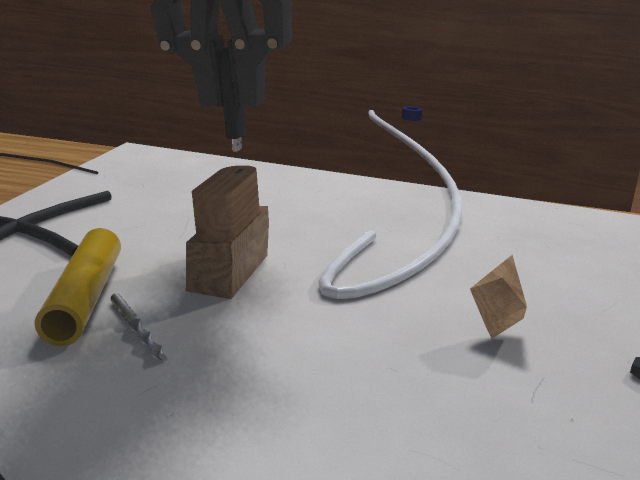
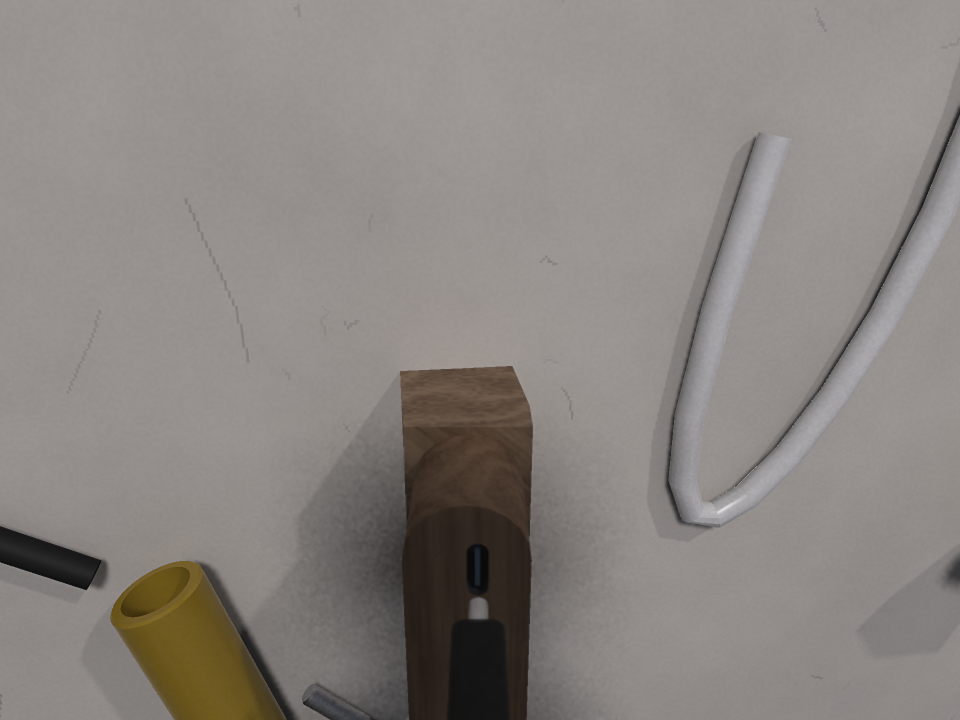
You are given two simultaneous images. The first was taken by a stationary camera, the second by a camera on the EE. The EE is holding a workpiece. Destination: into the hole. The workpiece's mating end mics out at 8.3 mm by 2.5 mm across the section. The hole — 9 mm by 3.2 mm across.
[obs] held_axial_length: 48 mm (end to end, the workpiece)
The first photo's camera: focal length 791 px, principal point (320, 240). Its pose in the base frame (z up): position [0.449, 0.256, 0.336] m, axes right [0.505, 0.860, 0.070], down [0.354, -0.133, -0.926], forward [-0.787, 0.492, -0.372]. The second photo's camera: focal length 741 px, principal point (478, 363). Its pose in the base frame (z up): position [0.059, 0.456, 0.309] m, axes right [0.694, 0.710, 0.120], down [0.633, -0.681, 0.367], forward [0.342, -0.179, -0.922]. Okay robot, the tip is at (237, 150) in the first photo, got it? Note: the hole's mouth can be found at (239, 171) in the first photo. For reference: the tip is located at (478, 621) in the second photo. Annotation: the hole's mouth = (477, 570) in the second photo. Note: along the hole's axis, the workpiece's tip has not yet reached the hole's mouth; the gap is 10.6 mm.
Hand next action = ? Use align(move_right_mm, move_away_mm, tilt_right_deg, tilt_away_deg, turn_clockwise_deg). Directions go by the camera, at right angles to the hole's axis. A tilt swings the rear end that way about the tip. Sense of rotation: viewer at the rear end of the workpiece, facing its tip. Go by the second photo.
align(-0.1, -0.2, 0, 0, 0)
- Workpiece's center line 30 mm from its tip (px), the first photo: (232, 87)
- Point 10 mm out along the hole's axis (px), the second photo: (477, 617)
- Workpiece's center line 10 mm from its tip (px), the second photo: (478, 680)
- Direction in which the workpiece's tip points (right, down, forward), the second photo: [0.00, -0.37, 0.93]
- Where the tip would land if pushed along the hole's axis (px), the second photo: (478, 571)
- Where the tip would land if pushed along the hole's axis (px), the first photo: (239, 171)
